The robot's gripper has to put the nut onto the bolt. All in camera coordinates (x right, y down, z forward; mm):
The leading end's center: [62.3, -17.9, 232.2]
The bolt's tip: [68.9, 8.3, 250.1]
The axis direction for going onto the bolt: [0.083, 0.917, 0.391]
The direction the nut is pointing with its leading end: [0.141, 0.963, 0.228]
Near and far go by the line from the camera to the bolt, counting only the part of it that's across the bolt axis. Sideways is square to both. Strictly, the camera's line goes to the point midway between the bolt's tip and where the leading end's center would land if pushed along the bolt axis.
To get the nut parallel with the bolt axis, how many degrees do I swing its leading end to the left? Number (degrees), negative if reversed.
6

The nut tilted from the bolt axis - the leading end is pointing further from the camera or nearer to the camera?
Nearer

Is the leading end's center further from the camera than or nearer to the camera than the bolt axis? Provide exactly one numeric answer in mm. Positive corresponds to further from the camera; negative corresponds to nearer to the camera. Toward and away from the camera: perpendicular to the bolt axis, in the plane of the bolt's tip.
-7.0

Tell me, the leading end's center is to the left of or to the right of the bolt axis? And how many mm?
Left, 2.3 mm
